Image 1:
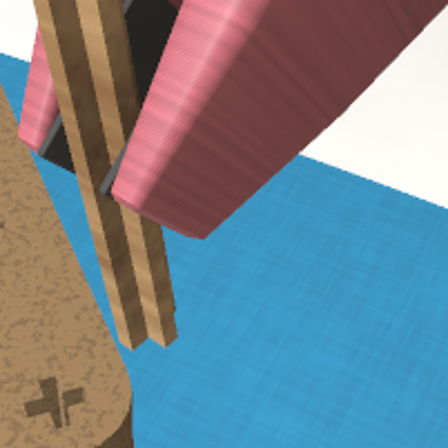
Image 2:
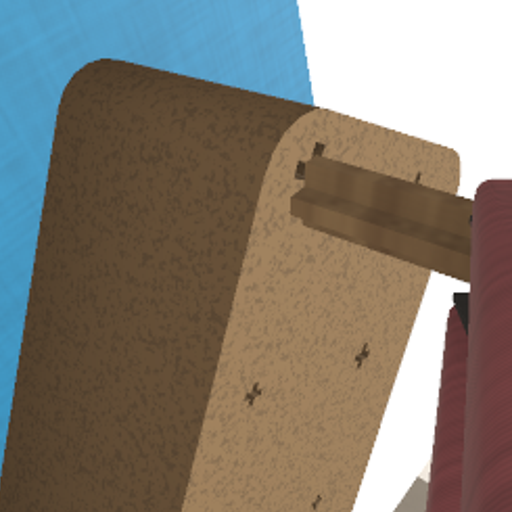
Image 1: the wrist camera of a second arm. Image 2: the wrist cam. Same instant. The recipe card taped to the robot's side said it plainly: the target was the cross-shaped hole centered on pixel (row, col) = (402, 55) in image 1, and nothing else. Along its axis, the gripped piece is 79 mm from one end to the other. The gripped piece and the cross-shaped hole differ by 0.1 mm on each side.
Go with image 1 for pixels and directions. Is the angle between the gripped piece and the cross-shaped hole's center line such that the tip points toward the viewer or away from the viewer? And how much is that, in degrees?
away, 2°
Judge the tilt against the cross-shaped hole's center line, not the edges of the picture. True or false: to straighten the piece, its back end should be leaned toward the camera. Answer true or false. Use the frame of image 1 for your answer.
false
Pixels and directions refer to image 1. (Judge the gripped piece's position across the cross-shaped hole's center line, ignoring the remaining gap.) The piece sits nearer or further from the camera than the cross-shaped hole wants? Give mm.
Further, 5 mm.
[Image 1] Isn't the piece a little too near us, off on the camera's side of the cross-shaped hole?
No
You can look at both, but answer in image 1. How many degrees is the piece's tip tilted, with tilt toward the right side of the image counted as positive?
8°
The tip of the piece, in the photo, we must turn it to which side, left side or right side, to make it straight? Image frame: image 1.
left
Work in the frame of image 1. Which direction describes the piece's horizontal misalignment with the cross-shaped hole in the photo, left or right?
Right
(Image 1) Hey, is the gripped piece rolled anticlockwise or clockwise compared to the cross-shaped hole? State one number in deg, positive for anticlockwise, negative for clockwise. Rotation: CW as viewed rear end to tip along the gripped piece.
+26
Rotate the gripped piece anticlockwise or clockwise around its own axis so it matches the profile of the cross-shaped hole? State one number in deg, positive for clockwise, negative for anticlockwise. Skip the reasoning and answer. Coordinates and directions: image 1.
+26
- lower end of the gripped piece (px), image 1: [148, 327]
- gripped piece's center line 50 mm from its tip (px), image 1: [88, 47]
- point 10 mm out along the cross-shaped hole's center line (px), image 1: [50, 361]
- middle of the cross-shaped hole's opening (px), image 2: [312, 172]
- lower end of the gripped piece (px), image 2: [307, 190]
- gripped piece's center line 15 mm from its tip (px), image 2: [416, 225]
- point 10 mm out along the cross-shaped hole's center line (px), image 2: [365, 189]
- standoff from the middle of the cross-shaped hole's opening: 10 mm
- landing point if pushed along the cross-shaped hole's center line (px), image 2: [251, 171]
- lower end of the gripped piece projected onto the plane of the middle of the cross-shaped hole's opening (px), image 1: [148, 368]
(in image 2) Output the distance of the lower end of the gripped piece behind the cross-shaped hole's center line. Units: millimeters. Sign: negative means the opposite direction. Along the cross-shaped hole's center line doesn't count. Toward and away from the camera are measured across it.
-15
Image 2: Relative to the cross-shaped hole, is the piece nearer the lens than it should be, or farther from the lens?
Nearer
